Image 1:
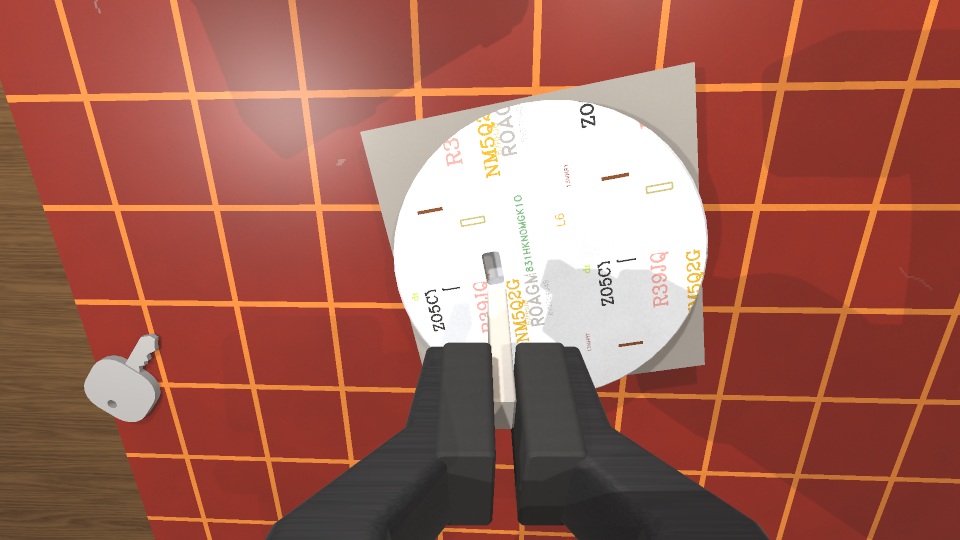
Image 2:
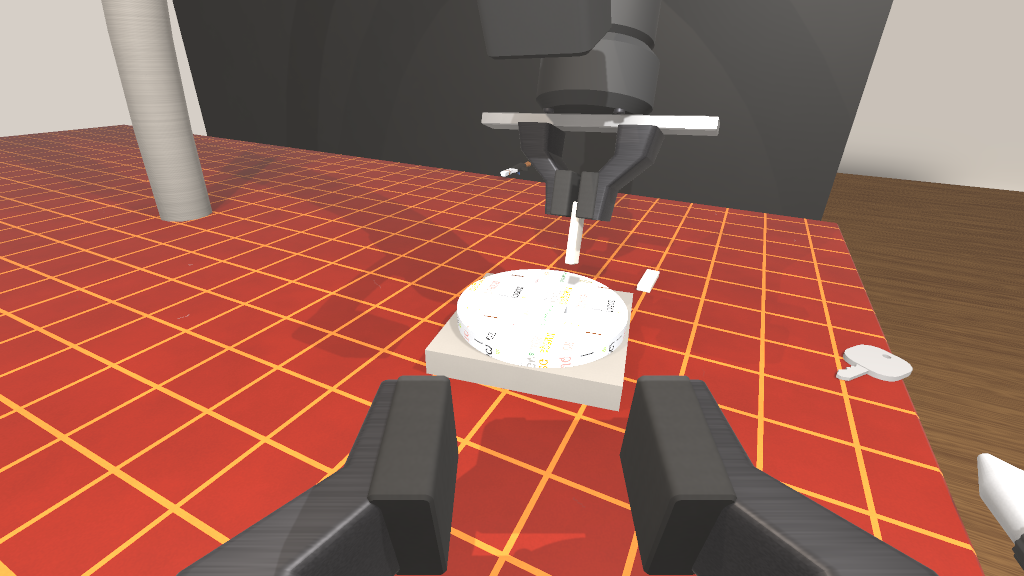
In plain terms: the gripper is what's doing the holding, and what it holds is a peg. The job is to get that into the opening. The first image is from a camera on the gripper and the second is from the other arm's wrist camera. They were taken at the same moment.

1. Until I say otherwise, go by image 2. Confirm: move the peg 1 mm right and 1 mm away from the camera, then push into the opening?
No. Tilt the peg's tail end 3° left and 18° towards the camera, pivoting on its leading end. Roll it 12° counterclockwise, as seen from its tail end. Then make that move, and slide it straight in.
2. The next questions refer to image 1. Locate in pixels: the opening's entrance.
(493, 268)
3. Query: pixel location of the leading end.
(496, 301)
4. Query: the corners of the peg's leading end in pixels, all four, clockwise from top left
(489, 288), (504, 288), (503, 314), (488, 314)
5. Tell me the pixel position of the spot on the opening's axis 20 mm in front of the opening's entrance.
(492, 294)
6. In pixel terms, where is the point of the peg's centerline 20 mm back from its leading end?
(500, 368)
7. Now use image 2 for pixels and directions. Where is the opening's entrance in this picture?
(570, 309)
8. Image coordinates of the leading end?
(571, 263)
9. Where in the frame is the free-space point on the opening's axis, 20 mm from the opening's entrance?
(573, 275)
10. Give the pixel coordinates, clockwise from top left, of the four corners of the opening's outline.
(566, 304), (576, 305), (573, 314), (563, 313)
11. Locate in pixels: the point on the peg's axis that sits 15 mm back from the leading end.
(575, 234)
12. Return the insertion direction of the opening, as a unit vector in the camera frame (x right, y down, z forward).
[-0.02, 0.89, 0.45]
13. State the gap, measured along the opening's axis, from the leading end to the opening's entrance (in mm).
27
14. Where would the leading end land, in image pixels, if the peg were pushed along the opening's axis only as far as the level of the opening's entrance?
(567, 309)
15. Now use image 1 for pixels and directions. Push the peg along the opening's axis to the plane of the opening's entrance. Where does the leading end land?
(497, 265)
